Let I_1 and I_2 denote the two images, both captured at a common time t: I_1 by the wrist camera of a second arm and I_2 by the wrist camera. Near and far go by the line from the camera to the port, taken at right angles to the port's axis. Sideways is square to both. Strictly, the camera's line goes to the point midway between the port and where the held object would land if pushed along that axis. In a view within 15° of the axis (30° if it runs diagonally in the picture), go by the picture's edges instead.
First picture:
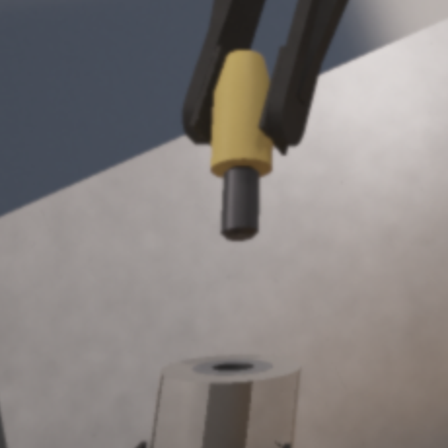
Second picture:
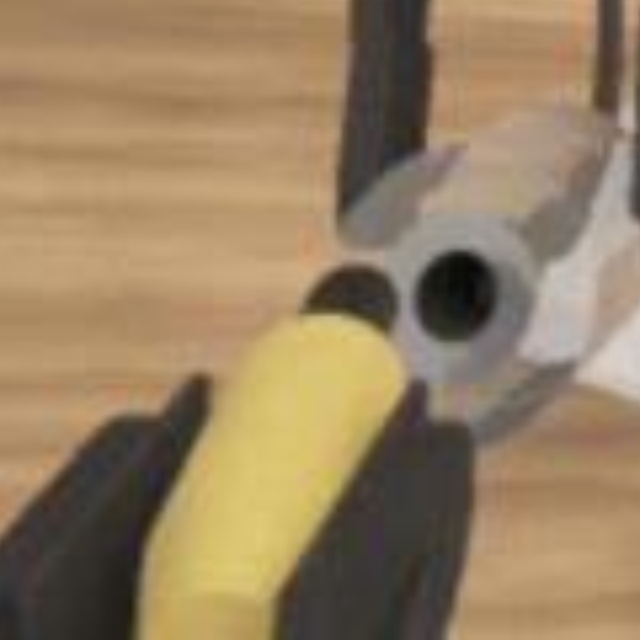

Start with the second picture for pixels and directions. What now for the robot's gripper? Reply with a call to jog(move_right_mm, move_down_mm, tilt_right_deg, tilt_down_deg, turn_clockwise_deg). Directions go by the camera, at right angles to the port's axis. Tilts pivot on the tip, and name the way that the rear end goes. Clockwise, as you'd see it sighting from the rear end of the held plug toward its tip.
jog(0.2, 3.5, -12, -14, 0)
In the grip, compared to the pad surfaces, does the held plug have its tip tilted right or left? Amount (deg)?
12 degrees left
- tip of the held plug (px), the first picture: (239, 237)
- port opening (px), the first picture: (233, 367)
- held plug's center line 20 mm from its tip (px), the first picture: (243, 119)
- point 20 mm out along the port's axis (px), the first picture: (249, 229)
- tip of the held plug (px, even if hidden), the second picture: (354, 303)
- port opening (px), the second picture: (456, 295)
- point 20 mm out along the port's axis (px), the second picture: (343, 374)
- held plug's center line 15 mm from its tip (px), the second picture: (297, 444)
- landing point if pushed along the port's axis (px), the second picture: (458, 240)
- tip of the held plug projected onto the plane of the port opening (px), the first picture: (223, 372)
